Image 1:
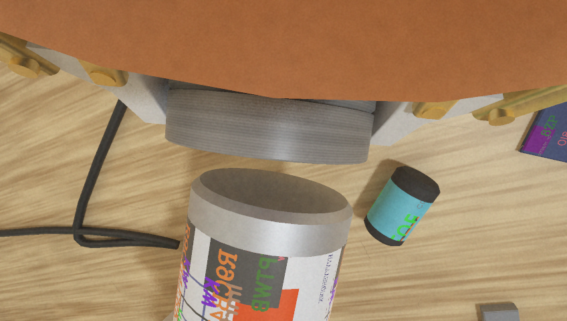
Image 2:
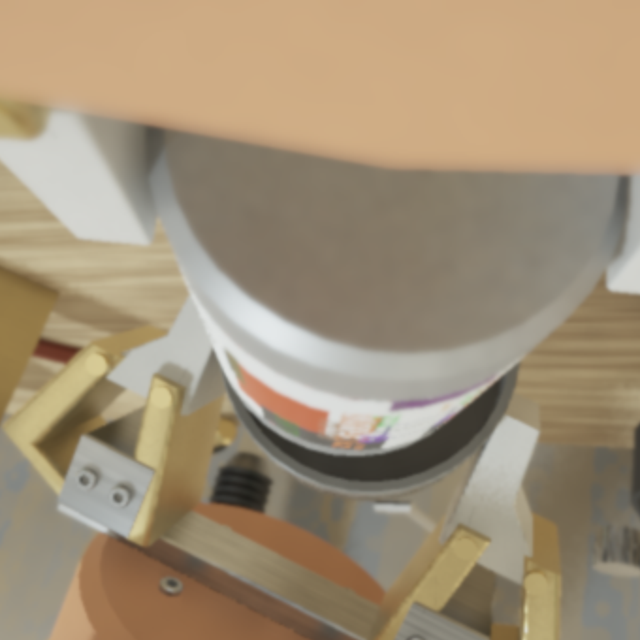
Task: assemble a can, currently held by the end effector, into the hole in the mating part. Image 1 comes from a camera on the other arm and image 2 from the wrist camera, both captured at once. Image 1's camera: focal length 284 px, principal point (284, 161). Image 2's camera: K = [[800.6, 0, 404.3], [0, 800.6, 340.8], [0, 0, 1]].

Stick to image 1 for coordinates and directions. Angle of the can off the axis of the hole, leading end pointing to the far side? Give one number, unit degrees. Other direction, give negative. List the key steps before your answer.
Leading end at (274, 186)
30 mm back along its center line: (258, 275)
If it were straight, that would be at (264, 277)
The difference has a component of 1.2 px to the far side
At about 1.69 px/mm, that's 1.2 / 1.69 = 0.7 mm
Its tail end leans asin(0.7 / 30) = 1° that way, so its leading end points to the near side
Answer: -1

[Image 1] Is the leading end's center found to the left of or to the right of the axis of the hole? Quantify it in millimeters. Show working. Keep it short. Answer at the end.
Leading end at (274, 186), hole at (268, 147)
Gap along the axis ≈ 11.5 mm
Pushed straight in, it lands at (279, 148)
Its miss has a component of 10.8 px right
Scale that way ≈ 3.32 px/mm
Offset = 10.8 / 3.32 = 3.3 mm
Answer: right, 3.3 mm

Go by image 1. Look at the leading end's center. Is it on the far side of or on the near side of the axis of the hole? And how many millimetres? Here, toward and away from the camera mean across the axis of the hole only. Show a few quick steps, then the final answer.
Image 1: leading end at (274, 186), hole at (268, 147)
Image 2: leading end at (354, 319), hole at (371, 340)
Let g be the gap along the axis, d the offset away from image 1's camera, and s the offset to the right in image 1
s ≈ 3.3 mm
In image 1 it looks 11.5 mm out along the axis: 1.0 g - 0.09 d = 11.5
In image 2 it looks 3.4 mm out along the axis: 0.26 g + 0.9 d + 0.35 s = 3.4
Solving: g = 11.4 mm, d = -0.8 mm
Answer: near side, 0.8 mm
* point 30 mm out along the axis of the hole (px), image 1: (258, 241)
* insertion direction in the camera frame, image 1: [0.12, -0.98, -0.13]
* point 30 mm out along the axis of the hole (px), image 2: (375, 290)
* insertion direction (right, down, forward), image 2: [-0.06, 0.25, 0.97]
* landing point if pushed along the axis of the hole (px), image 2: (354, 336)

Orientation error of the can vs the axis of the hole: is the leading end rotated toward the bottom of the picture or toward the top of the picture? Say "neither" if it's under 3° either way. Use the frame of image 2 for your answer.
neither

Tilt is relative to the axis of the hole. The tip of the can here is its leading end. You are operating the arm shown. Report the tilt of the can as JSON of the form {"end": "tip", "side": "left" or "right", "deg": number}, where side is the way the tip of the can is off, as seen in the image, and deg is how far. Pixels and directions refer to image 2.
{"end": "tip", "side": "left", "deg": 4}

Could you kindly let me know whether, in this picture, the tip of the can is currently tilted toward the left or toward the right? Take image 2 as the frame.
The tip is tilted toward the left.
